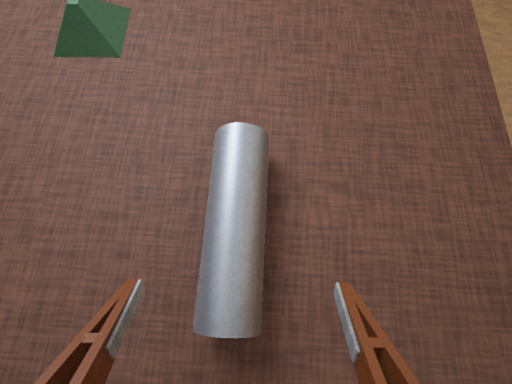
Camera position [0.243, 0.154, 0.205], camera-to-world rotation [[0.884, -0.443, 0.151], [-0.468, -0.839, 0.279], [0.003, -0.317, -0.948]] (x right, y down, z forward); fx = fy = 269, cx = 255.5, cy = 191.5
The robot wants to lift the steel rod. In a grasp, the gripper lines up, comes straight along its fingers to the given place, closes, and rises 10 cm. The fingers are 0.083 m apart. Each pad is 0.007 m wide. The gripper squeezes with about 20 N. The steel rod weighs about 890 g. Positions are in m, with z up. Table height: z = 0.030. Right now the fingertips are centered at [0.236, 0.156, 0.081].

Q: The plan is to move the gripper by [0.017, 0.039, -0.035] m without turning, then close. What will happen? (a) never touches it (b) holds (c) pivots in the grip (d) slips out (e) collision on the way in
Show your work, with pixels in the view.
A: Open fingertips: [169, 211] and [306, 213]
Their height above the table: 0.016 m
Way in: clear.
The fingers overlap it by 0.034 m from their tips.
Width at the pads: 0.035 m
Once gripped, the pads press on it head-on.
Weight: about 890 g
Center of mass: [235, 223]
The pads can hold that.
Answer: b
